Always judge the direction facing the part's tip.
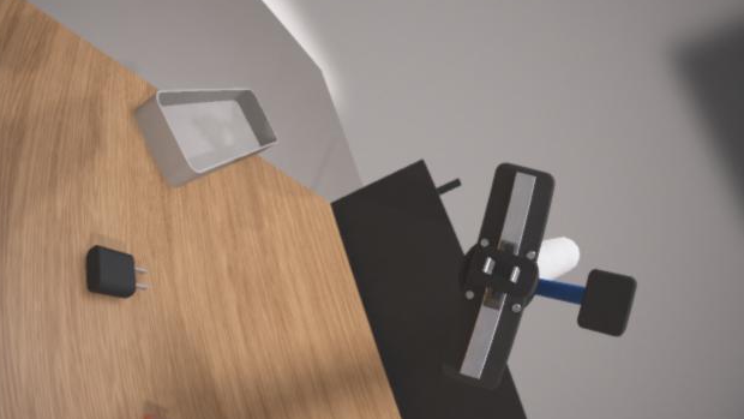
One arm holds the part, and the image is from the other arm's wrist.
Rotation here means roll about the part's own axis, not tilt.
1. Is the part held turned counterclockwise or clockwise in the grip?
clockwise
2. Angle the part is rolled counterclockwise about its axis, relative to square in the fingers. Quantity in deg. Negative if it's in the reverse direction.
-3
